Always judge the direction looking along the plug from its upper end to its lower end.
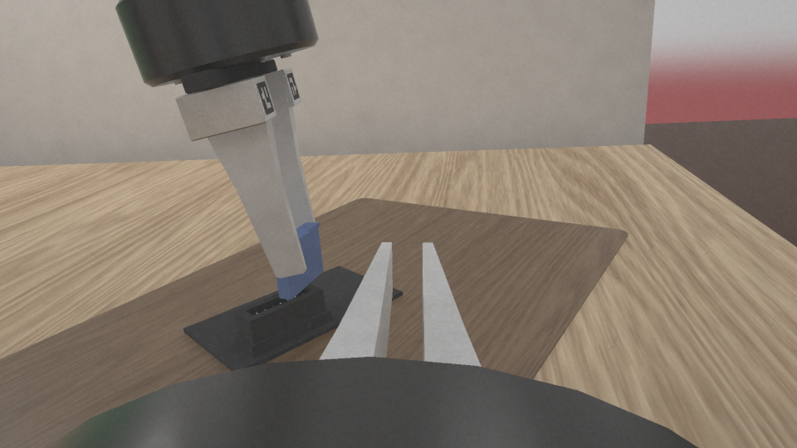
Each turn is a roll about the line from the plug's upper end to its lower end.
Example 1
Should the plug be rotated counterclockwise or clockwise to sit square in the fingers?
counterclockwise
